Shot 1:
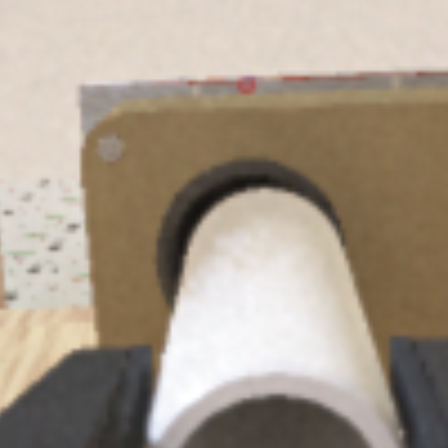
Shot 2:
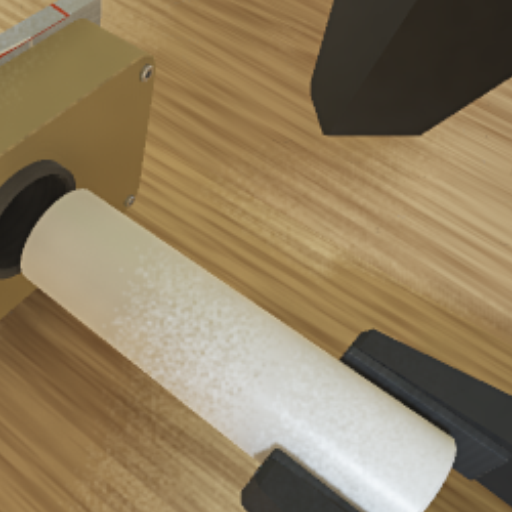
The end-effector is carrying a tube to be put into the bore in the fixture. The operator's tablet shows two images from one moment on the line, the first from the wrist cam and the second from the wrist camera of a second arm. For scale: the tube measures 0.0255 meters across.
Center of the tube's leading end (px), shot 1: [264, 269]
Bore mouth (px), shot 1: [250, 260]
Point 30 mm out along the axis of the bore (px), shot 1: [248, 308]
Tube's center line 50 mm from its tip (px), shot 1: [269, 365]
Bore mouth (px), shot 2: [31, 225]
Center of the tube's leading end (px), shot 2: [59, 235]
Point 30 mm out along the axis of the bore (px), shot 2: [126, 297]
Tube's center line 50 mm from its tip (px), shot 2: [235, 365]
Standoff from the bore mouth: 0.7 cm
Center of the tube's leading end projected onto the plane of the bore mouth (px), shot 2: [38, 219]
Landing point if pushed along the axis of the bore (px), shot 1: [264, 259]
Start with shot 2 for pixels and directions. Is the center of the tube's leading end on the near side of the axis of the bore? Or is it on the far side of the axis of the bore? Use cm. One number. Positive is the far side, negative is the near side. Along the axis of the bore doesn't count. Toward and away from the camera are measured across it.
0.1
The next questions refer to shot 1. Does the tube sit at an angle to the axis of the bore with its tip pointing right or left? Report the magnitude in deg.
Left, 0.4°
